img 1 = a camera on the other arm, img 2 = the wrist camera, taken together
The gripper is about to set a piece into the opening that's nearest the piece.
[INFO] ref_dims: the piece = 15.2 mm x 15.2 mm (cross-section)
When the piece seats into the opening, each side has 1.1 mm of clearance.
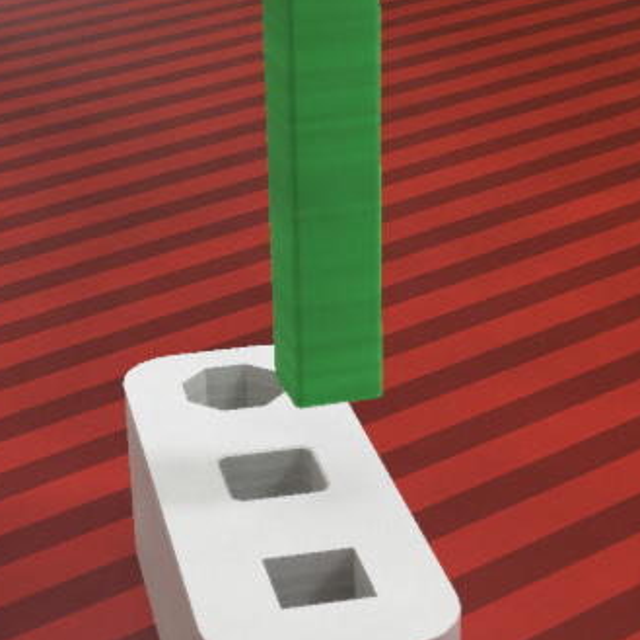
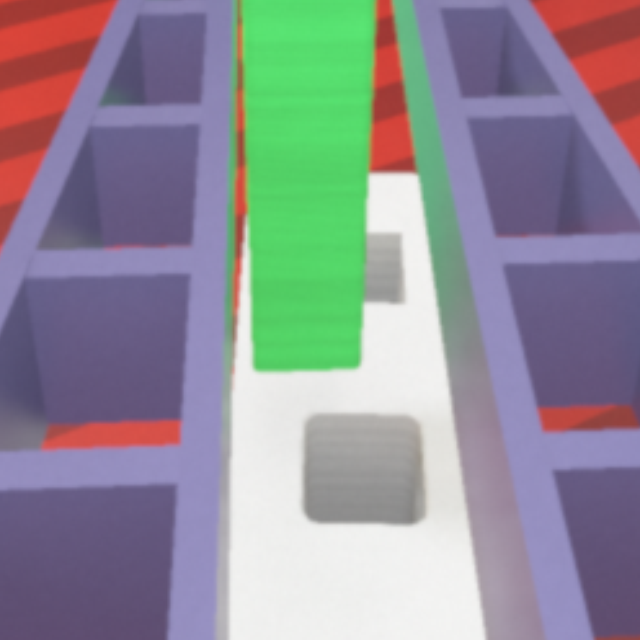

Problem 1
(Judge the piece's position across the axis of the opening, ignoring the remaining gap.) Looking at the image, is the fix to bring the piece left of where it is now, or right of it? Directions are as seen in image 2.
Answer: The fix is to bring it right.

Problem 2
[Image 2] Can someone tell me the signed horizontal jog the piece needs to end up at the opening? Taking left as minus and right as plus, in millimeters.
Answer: +8.8 mm

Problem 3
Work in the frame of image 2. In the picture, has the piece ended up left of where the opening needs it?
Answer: Yes

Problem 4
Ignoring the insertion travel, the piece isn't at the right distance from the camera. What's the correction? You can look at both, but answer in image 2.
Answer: Bring it closer to the camera.

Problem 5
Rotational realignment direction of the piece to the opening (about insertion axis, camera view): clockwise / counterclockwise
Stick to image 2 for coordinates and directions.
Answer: clockwise

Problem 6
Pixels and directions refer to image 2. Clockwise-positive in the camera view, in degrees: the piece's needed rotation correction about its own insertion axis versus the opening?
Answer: 3°

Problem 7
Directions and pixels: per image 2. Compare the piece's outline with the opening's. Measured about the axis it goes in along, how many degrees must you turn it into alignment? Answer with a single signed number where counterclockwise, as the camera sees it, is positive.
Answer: -3 degrees
